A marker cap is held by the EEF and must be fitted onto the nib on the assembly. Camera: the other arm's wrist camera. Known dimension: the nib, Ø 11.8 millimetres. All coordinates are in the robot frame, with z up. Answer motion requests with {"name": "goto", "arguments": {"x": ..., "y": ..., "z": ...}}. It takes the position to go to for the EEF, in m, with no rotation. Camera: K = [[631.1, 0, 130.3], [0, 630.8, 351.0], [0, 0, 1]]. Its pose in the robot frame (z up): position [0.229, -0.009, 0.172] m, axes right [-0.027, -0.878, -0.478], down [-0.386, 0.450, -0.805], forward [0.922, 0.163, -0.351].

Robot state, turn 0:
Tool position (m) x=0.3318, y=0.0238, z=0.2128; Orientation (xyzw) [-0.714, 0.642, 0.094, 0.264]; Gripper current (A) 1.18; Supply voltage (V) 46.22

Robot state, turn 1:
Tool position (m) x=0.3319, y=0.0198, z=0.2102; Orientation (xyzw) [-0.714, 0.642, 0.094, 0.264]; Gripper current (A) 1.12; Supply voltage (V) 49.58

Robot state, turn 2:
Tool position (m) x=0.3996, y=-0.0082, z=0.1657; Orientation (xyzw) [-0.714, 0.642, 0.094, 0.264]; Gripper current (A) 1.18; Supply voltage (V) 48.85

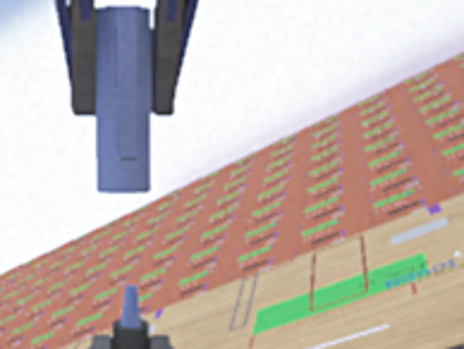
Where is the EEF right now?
x=0.3996, y=-0.0082, z=0.1657
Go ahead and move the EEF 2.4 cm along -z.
{"name": "goto", "arguments": {"x": 0.3996, "y": -0.0082, "z": 0.1417}}
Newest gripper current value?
1.18 A
